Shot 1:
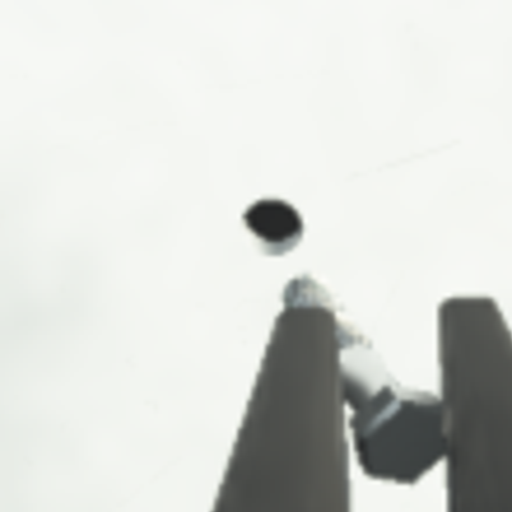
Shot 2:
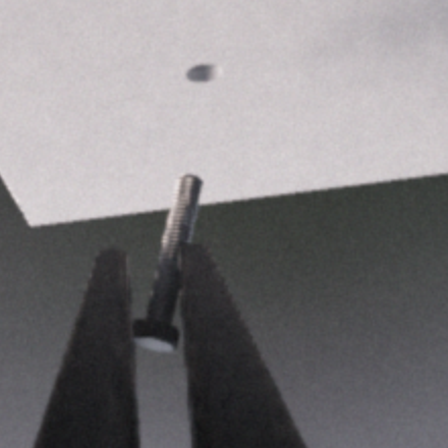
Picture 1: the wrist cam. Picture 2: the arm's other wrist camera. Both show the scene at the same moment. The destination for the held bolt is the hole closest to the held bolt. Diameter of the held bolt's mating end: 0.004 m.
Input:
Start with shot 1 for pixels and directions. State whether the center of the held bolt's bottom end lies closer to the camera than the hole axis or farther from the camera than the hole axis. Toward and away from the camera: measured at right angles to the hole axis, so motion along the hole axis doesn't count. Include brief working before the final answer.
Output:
Shot 1: leading end at [304, 293], hole at [271, 227]
Shot 2: leading end at [191, 178], hole at [203, 73]
Let g be the gap along the axis, d the offset away from shot 1's camera, and s the offset to the right in shot 1
s ≈ 3.3 mm
In shot 1 it looks 4.9 mm out along the axis: 0.41 g + 0.91 d - 0.02 s = 4.9
In shot 2 it looks 14.7 mm out along the axis: 0.87 g - 0.47 d - 0.13 s = 14.7
Solving: g = 16.4 mm, d = -1.9 mm
Final answer: Closer

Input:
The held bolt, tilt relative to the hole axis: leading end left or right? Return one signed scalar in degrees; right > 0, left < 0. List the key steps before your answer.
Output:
Leading end at [304, 293]
20 mm back along its center line: [381, 407]
If it were straight, that would be at [294, 417]
The difference has a component of 85.8 px right
At about 14.17 px/mm, that's 85.8 / 14.17 = 6.1 mm
Its rear end leans asin(6.1 / 20) = 18° that way, so its leading end points left
Final answer: -18

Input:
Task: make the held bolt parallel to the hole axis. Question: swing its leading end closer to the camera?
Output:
Yes
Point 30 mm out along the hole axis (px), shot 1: [251, 393]
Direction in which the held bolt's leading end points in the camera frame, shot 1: [-0.28, -0.45, 0.85]
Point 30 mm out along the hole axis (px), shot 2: [226, 260]
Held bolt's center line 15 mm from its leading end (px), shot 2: [169, 273]
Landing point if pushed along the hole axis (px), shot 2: [179, 80]
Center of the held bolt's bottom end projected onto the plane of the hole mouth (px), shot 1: [311, 210]

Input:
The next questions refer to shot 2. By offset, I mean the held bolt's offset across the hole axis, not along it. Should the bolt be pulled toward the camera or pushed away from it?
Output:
pulled

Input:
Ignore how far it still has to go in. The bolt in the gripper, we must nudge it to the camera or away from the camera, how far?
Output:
To the camera, 1.1 mm.

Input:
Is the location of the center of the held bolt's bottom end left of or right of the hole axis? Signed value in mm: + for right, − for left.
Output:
-3.7

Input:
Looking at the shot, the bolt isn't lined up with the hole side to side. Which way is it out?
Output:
Left
